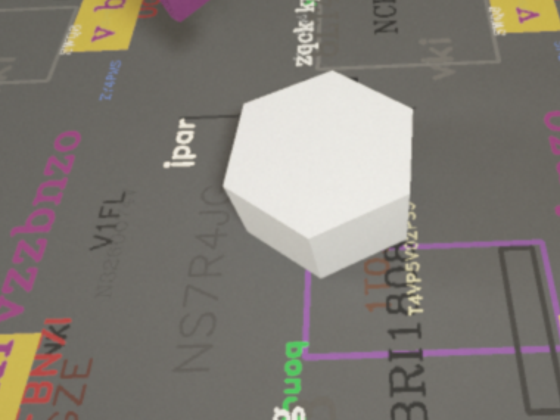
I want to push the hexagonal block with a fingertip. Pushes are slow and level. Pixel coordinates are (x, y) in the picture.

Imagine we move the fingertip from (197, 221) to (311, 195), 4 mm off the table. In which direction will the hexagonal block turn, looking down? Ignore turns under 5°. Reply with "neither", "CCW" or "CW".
neither
